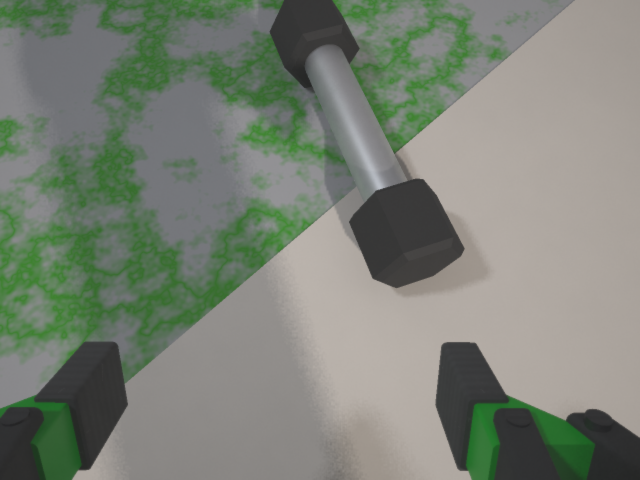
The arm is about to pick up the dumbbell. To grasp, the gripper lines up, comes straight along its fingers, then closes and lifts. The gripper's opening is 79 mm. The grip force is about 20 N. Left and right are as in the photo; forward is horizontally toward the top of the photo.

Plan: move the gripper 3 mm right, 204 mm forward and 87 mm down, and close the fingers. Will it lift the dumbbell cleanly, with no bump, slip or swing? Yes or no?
No

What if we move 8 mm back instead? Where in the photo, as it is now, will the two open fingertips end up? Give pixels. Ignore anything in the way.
(118, 407) and (441, 408)

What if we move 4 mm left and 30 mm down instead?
(147, 390) and (401, 391)

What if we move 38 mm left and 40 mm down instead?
(54, 394) and (293, 395)

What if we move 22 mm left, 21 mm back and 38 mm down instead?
(87, 466) and (345, 467)

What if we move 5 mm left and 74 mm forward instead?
(151, 138) and (397, 138)

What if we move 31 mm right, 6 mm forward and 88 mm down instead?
(278, 393) and (461, 393)

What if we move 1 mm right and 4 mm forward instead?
(130, 357) and (439, 357)

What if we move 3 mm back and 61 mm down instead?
(186, 409) and (400, 409)
